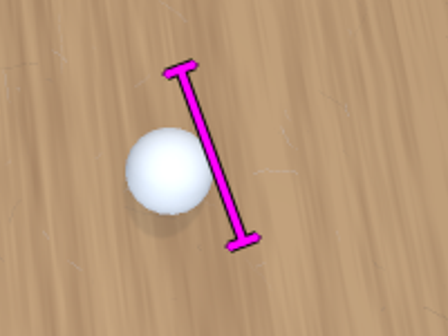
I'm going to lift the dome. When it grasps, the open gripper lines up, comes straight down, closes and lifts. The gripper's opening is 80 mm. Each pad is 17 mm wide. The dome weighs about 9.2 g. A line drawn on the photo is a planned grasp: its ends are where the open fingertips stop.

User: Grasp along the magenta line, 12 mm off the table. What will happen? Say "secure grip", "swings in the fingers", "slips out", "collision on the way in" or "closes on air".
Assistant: slips out
